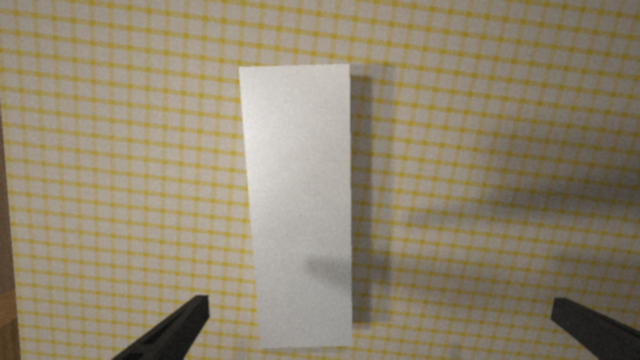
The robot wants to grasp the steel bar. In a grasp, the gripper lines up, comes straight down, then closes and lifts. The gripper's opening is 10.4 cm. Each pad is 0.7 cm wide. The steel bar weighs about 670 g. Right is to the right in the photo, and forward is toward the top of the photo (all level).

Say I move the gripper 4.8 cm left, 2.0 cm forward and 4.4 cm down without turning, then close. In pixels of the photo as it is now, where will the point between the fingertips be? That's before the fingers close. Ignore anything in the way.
(258, 205)

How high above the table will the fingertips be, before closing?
0.7 cm

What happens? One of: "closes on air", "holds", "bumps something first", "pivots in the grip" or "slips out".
holds
